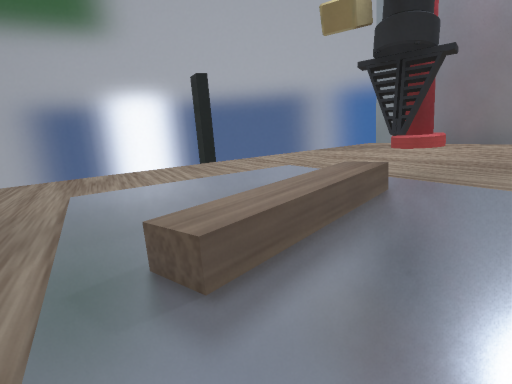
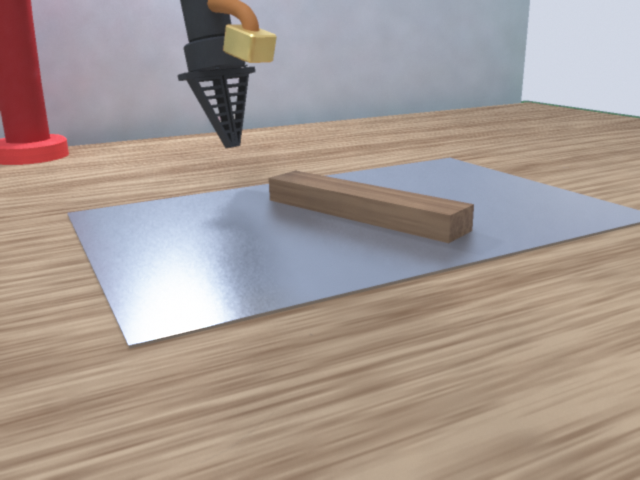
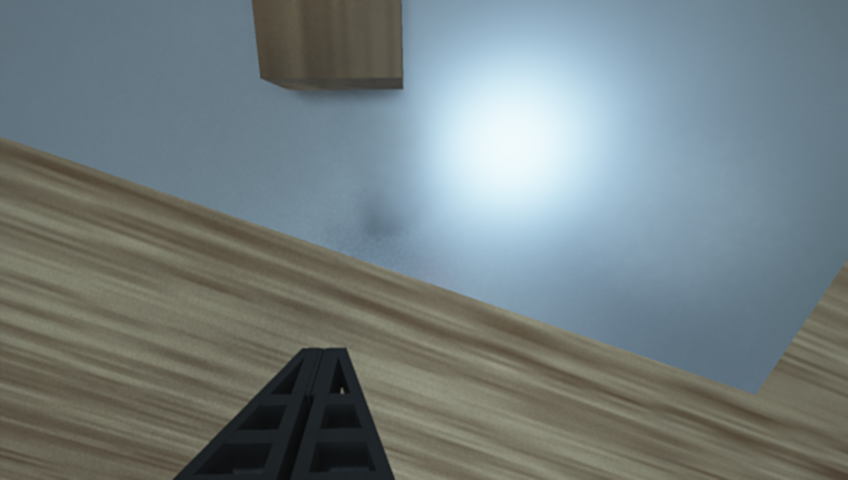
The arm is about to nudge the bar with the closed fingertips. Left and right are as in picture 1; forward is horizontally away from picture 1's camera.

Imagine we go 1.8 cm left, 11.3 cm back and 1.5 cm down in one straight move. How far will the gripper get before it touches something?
All the way
